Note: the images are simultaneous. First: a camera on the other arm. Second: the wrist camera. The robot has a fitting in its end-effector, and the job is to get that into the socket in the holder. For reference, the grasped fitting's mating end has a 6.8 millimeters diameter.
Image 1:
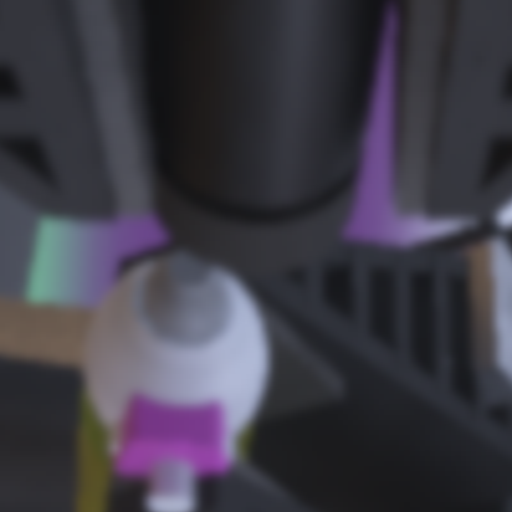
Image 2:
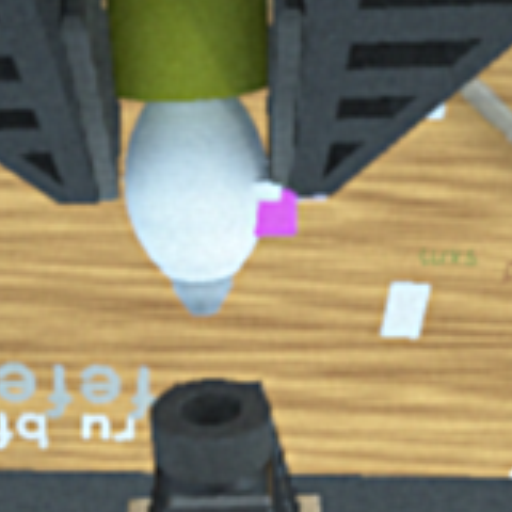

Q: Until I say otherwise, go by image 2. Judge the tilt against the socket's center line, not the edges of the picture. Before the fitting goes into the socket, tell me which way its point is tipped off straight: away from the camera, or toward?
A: Toward
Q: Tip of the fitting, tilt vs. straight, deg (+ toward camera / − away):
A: 4.9°
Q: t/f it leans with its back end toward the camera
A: false
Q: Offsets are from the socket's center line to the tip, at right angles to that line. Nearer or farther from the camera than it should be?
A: farther
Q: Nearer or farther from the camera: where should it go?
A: nearer
